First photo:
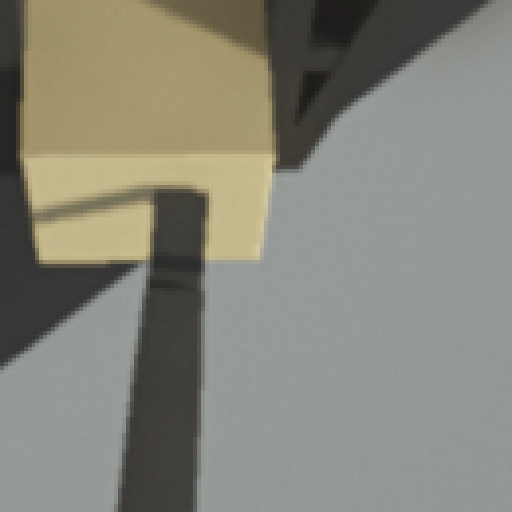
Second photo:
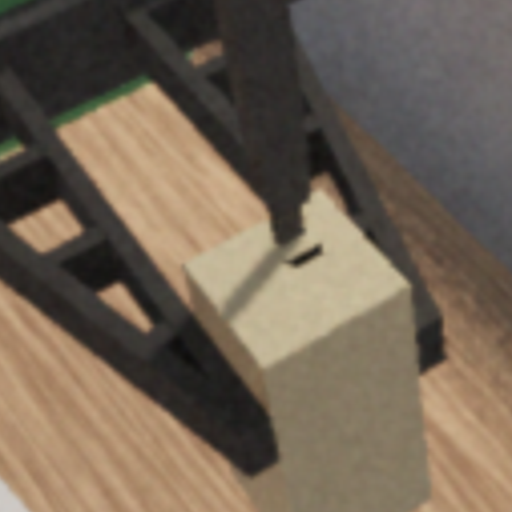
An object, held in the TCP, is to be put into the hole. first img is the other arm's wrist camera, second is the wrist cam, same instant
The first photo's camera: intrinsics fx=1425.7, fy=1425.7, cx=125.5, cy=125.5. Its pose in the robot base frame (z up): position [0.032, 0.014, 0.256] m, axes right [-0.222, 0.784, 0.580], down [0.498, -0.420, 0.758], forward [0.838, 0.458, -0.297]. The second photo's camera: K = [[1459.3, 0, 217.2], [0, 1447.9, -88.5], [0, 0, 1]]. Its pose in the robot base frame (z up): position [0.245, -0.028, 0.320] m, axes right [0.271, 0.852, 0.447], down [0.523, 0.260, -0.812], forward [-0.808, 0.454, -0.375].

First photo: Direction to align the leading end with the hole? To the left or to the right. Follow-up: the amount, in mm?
left, 0.2 mm

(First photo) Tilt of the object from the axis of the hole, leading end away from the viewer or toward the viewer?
toward

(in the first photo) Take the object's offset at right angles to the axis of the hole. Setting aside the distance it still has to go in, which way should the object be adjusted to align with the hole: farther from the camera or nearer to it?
Farther

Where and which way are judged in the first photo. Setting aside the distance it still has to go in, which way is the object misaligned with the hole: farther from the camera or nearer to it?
Nearer

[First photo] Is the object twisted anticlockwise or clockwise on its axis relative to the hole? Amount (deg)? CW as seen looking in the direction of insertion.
Can't tell exactly from this view: probably between 10° clockwise and 21° anticlockwise. A closer look or another angle would help.
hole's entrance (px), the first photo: (179, 205)
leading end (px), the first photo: (181, 190)
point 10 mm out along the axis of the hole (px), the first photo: (182, 319)
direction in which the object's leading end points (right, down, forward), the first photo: [0.09, -0.94, 0.32]
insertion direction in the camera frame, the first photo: [0.00, -0.86, 0.51]
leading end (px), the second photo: (291, 237)
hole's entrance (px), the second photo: (306, 256)
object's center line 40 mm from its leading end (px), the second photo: (256, 37)
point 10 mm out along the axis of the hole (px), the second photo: (296, 197)
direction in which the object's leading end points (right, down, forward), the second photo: [0.12, 0.66, 0.74]
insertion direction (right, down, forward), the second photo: [0.14, 0.81, 0.57]
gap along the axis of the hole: 0.4 mm
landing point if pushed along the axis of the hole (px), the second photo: (291, 239)
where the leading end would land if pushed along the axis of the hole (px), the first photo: (181, 186)
